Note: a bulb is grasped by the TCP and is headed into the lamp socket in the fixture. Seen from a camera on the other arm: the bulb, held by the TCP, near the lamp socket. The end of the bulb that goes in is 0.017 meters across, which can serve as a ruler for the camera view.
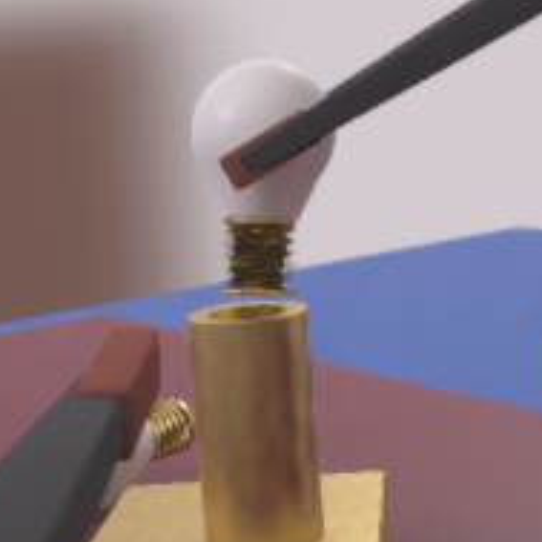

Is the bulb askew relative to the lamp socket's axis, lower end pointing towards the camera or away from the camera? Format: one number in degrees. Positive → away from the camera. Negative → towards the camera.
-10
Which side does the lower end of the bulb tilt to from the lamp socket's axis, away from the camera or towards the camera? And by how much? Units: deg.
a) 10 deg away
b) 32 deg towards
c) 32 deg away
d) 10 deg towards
d
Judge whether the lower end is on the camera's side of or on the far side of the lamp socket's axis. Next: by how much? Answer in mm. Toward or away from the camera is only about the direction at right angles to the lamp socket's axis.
Can't tell exactly from this view: somewhere between 11.0 mm to the camera's side and 4.0 mm to the far side. I'd look again from closer, or from another side.
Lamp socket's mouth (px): [247, 312]
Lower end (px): [257, 295]
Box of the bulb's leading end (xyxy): [222, 294, 291, 296]
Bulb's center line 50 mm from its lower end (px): [266, 75]
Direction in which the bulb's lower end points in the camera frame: [-0.03, 0.99, -0.13]
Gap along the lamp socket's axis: 3.5 mm
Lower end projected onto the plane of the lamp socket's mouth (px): [258, 310]
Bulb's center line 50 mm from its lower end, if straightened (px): [239, 72]
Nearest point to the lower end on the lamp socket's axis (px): [246, 296]
